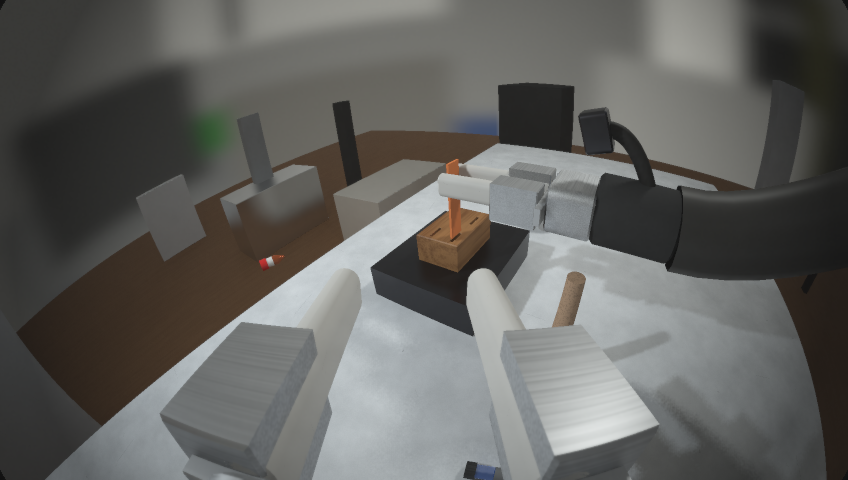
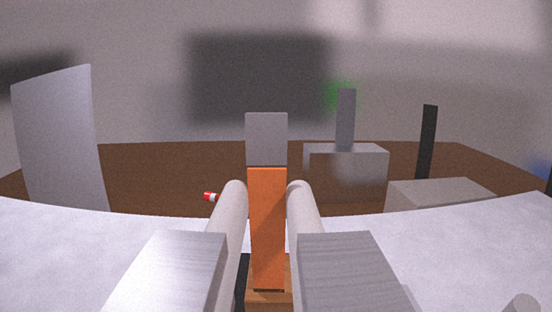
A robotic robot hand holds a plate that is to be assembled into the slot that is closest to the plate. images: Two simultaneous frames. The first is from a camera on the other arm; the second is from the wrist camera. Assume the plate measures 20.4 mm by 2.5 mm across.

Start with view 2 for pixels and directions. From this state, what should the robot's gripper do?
It's lined up and straight, so push it straight in.

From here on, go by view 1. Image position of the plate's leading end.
(455, 234)

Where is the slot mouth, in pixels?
(456, 237)

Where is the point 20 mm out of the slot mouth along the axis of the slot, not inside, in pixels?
(455, 221)

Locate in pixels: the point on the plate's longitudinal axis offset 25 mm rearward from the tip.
(455, 214)

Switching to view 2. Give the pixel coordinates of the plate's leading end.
(268, 287)

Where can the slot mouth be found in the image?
(268, 290)

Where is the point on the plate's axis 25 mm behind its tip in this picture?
(268, 259)

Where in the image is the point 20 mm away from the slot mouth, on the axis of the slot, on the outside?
(268, 269)

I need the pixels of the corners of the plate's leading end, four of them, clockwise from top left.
(253, 285), (283, 285), (284, 288), (253, 288)

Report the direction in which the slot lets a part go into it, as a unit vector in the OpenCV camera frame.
[0.00, 0.96, 0.28]

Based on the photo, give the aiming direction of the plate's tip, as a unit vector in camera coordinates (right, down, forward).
[0.00, 0.96, 0.28]

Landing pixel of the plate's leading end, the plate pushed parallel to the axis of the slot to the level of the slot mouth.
(268, 290)

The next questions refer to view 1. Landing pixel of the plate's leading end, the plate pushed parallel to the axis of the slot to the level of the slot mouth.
(456, 237)
